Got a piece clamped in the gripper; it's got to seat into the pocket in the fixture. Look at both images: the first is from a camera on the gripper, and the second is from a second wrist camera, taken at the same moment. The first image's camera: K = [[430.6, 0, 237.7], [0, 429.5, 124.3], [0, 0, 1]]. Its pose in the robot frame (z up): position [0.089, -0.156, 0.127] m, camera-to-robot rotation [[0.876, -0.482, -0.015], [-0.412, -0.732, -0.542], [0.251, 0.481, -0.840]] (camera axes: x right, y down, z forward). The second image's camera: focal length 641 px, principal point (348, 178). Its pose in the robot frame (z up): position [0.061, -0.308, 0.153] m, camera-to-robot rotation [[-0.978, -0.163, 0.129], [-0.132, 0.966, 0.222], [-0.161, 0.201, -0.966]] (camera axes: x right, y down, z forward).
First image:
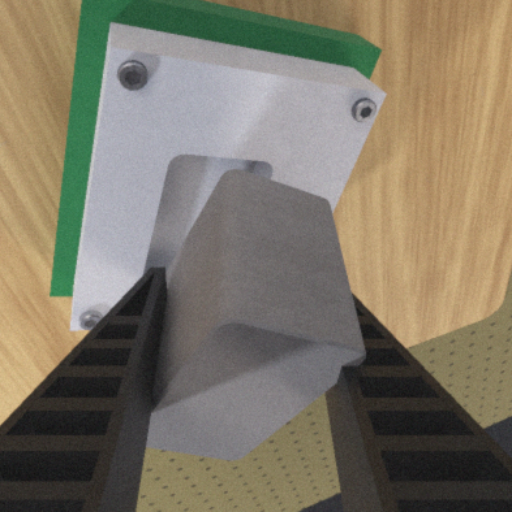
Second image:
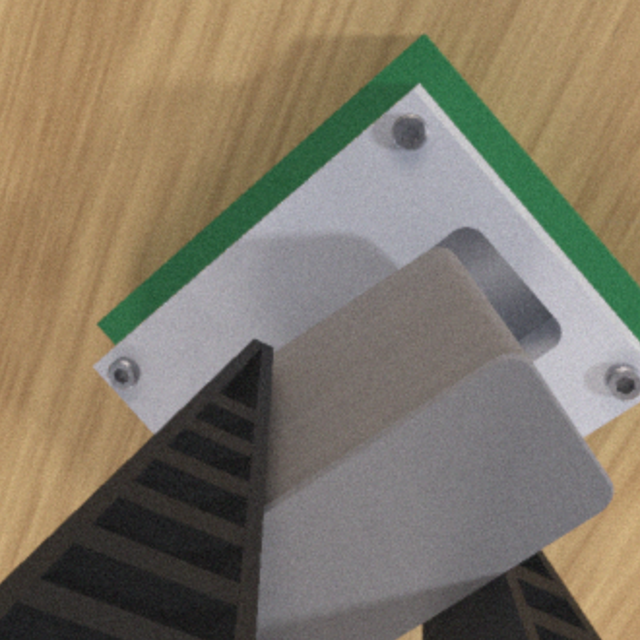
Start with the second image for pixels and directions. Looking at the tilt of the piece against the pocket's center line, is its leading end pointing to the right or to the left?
Left
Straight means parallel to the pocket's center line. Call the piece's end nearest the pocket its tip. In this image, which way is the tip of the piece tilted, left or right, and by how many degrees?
Left, 16 degrees
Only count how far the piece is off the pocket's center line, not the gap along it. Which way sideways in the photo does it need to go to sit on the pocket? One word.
right
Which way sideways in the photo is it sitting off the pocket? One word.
left
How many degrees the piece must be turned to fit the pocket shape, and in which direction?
8° counterclockwise
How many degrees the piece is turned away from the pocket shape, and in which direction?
8° clockwise
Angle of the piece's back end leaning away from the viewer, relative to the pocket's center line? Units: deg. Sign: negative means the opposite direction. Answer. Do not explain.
0
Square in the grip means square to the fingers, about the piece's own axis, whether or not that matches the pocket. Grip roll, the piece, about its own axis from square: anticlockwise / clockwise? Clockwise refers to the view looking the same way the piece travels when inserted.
Clockwise
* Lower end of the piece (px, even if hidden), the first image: (234, 253)
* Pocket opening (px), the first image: (201, 241)
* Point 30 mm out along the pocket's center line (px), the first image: (224, 331)
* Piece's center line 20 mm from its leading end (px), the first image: (233, 323)
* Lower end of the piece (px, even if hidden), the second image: (353, 384)
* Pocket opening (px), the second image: (401, 364)
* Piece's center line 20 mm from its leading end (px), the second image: (367, 456)
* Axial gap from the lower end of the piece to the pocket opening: 10.7 mm
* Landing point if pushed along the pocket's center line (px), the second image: (361, 357)
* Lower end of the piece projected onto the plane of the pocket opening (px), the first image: (225, 227)
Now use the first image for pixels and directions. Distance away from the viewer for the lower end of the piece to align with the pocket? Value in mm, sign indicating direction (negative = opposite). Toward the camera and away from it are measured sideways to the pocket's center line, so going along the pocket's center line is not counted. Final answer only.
2.4
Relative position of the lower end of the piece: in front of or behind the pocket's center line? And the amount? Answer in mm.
In front, 2.4 mm
